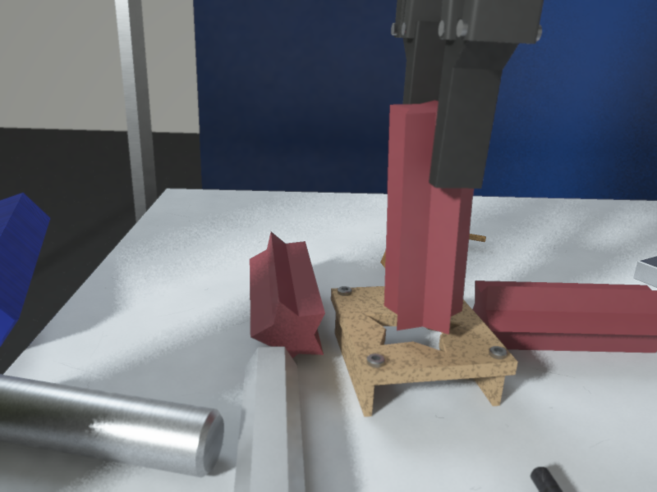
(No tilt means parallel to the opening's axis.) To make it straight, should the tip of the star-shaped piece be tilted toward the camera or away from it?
The tip should be tilted 2° toward the camera.

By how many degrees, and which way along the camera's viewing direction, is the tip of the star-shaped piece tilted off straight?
2° away from the camera

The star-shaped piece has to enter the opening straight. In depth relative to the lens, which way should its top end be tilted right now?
Away from the lens

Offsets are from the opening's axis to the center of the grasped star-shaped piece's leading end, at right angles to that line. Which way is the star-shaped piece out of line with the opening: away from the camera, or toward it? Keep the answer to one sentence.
It is out of line away from the camera.

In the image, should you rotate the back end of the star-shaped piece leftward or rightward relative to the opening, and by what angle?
Rightward, 2°

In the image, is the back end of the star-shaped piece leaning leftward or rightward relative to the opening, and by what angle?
Leftward, 2°

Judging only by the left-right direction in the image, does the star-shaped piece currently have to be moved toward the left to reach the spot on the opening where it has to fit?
Yes

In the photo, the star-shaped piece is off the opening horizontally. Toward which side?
The right side
